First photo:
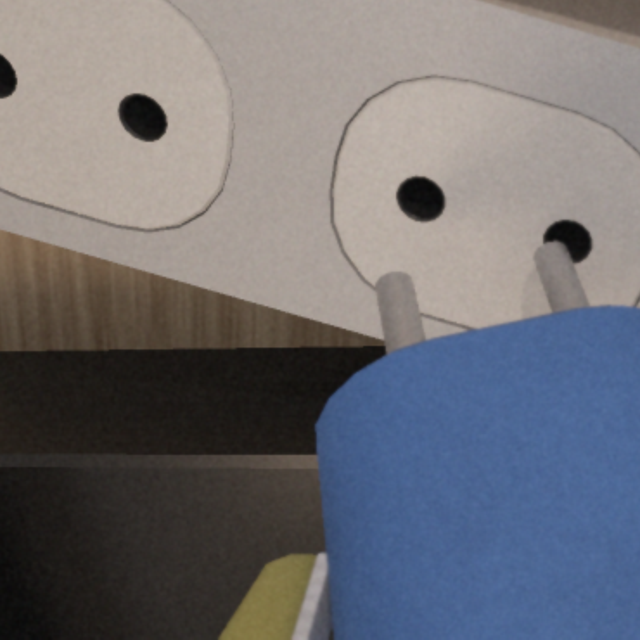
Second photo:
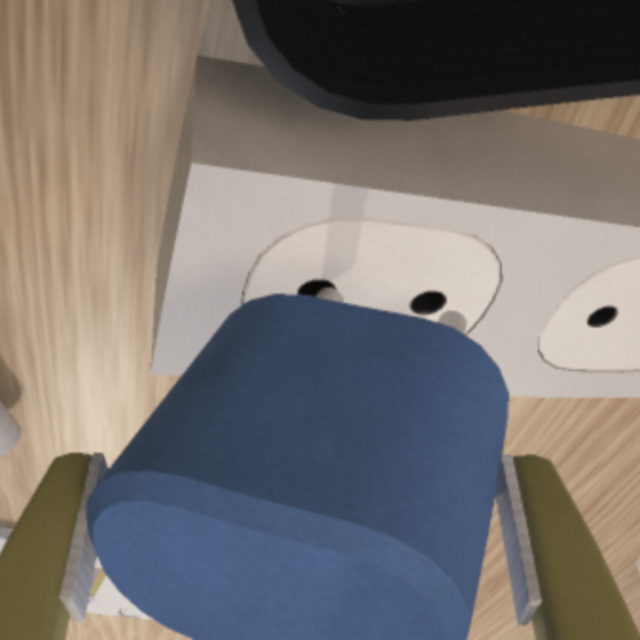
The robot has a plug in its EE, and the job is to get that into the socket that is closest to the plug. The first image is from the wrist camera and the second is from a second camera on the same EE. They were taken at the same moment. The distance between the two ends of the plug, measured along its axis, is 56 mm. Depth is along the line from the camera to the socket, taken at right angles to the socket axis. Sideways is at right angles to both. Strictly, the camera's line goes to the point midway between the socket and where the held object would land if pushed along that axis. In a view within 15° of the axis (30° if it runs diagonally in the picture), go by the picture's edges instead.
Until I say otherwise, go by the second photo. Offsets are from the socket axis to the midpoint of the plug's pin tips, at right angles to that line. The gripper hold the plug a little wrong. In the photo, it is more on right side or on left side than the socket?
Right side
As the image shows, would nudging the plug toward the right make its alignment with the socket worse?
Yes
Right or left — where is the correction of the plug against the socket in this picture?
Left
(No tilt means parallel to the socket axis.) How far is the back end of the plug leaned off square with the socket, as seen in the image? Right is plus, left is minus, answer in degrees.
-19°
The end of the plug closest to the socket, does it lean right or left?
It leans right.
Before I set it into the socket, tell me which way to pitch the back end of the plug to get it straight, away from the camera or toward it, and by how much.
Away from the camera by 23°
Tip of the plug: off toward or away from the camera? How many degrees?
Away, 23°
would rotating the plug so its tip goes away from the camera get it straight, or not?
no
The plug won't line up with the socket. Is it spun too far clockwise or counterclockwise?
It's spun 15° too far counterclockwise.
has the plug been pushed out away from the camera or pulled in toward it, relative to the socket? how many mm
pulled in toward the camera, 3.2 mm
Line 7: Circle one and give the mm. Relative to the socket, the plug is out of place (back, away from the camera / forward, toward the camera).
Forward, toward the camera, 3.2 mm
